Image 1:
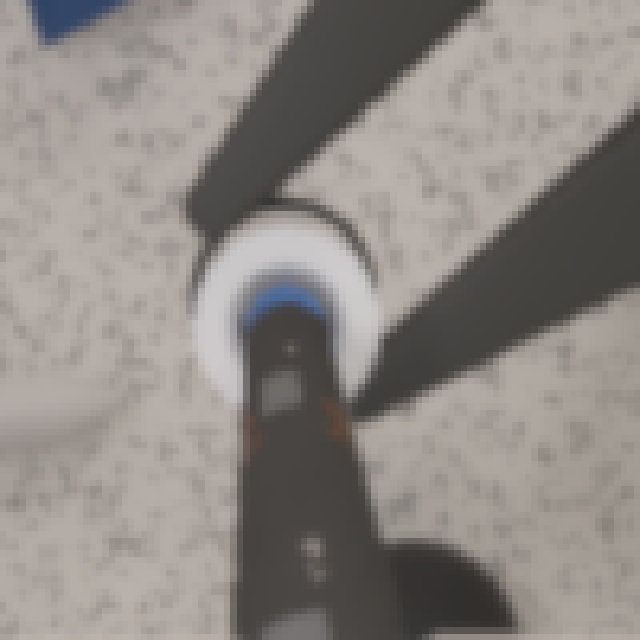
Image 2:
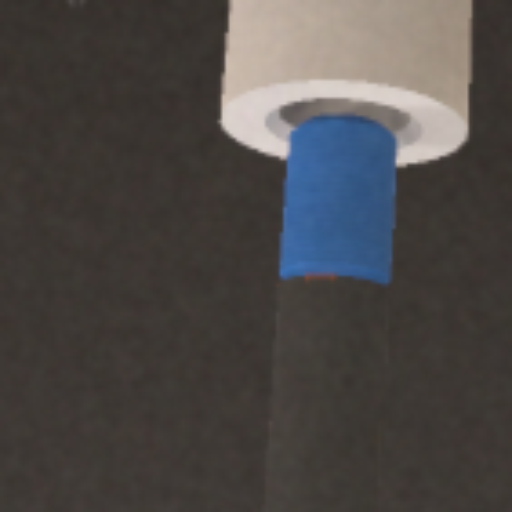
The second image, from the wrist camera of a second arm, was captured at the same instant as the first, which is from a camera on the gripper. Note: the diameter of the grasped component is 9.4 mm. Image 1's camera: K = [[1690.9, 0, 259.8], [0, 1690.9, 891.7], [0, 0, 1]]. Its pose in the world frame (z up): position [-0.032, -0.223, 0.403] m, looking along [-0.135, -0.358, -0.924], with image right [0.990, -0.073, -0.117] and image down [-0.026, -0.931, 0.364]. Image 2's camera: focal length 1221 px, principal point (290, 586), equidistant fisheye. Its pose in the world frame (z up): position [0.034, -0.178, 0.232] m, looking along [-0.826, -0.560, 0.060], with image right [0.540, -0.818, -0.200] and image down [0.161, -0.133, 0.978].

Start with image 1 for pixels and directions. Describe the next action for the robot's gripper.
It's lined up and straight, so guide it straight in.
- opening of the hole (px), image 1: (286, 327)
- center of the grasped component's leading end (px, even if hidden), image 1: (286, 327)
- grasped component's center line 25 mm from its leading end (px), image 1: (290, 362)
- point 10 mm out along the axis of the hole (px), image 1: (287, 340)
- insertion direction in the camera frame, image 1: [0.00, -0.44, 0.90]
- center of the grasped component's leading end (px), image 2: (343, 129)
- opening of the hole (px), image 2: (343, 127)
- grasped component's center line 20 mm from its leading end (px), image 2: (330, 351)
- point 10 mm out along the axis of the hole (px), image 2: (337, 235)
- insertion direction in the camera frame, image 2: [0.06, -1.00, -0.02]
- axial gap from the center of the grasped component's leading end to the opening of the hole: 0.1 mm
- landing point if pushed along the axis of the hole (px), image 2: (343, 127)
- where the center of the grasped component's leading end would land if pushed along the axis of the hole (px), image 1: (286, 327)
